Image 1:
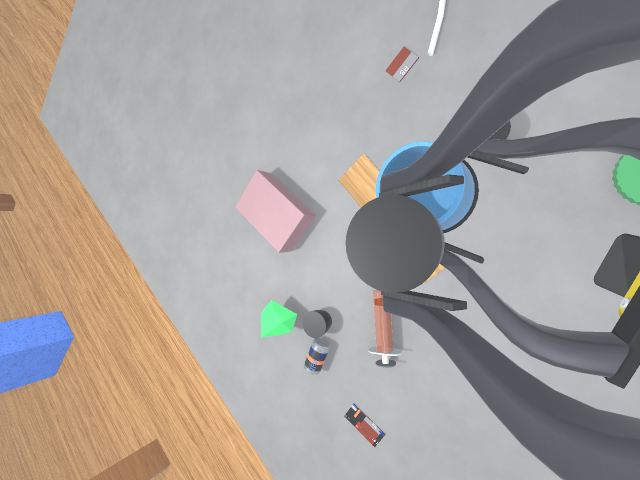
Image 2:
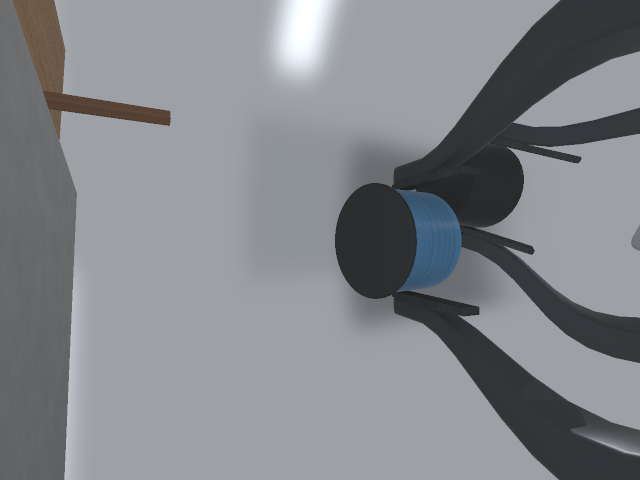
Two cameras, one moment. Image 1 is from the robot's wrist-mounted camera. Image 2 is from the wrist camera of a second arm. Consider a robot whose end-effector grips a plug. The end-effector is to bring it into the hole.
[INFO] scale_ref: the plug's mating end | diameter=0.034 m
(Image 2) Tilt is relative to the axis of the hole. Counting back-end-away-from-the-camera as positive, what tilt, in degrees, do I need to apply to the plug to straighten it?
4 degrees
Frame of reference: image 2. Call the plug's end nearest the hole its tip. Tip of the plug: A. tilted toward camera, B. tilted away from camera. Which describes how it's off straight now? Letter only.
B
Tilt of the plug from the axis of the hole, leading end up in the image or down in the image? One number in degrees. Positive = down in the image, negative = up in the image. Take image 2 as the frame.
0
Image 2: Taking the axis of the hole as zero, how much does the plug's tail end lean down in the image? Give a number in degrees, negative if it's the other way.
0
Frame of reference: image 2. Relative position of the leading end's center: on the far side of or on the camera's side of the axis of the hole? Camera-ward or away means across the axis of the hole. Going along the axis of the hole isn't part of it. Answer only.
camera's side
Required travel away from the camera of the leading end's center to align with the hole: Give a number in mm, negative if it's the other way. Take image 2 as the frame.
+4.6
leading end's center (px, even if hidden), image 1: [407, 242]
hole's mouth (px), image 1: [416, 186]
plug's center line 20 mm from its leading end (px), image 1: [393, 243]
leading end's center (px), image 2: [442, 181]
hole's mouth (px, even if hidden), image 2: [418, 240]
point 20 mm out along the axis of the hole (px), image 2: [449, 240]
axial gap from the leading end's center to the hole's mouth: 5.1 mm
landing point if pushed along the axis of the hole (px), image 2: [434, 180]
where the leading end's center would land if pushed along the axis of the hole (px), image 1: [411, 242]
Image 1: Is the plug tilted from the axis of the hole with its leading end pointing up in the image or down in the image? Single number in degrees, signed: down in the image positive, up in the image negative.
0
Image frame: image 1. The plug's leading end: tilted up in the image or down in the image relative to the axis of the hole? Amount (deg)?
0 degrees
